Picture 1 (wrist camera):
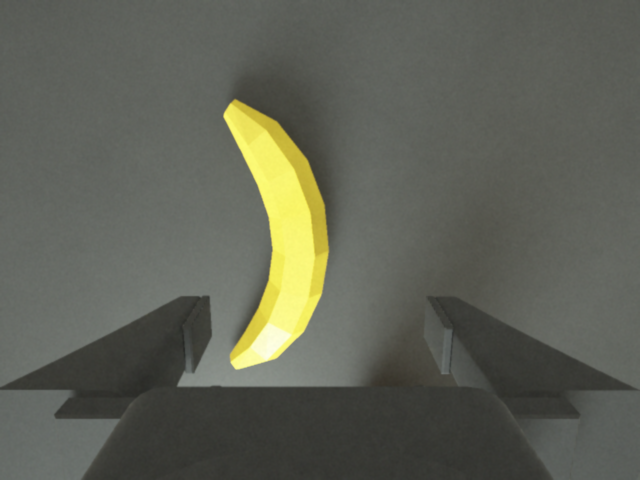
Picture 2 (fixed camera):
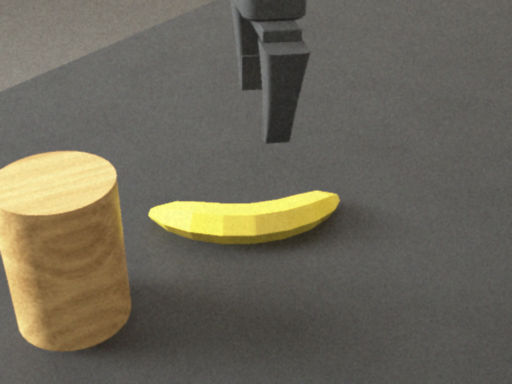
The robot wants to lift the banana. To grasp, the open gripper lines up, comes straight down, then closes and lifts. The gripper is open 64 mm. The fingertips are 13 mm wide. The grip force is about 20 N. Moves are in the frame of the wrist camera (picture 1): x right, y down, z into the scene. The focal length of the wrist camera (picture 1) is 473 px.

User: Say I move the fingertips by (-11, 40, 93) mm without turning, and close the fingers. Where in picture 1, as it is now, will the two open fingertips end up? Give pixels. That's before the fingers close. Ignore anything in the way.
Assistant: (231, 367) and (360, 367)

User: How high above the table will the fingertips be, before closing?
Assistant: 16 mm

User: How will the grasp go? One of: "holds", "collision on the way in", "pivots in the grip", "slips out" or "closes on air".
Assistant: slips out
